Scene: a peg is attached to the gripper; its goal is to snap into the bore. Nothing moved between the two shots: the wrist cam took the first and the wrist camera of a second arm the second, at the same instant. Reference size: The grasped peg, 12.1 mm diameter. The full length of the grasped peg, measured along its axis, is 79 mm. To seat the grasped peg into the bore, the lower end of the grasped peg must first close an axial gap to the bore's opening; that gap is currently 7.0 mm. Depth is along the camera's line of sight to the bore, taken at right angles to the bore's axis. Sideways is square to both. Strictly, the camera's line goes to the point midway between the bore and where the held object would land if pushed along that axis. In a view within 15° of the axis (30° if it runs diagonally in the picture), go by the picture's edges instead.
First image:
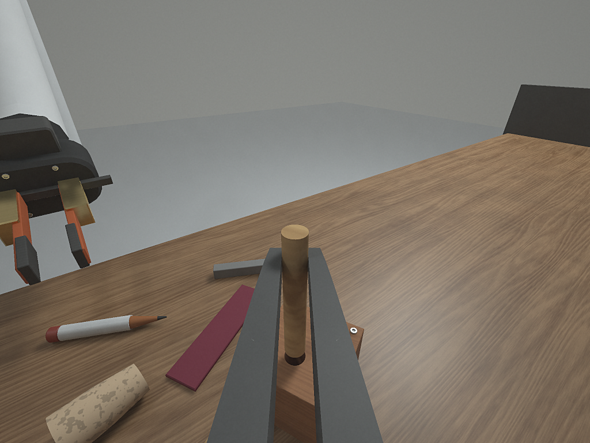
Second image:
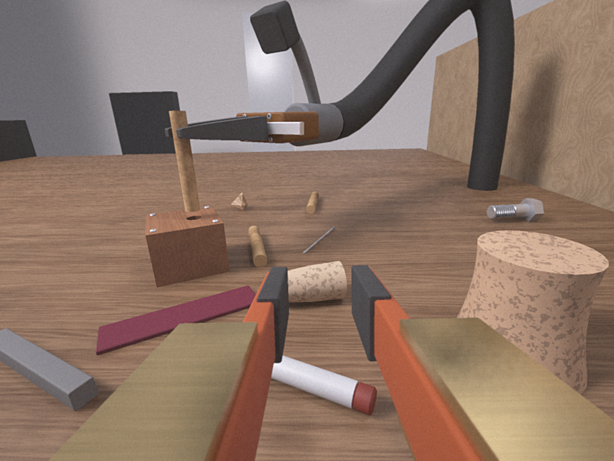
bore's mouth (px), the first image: [294, 355]
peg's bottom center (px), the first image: [295, 348]
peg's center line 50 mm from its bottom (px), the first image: [295, 282]
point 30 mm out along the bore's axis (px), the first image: [295, 320]
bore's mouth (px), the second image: [194, 217]
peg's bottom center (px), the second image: [192, 210]
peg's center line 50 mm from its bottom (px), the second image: [183, 149]
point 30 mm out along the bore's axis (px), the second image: [188, 183]
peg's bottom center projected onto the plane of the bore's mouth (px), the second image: [194, 217]
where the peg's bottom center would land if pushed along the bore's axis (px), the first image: [294, 355]
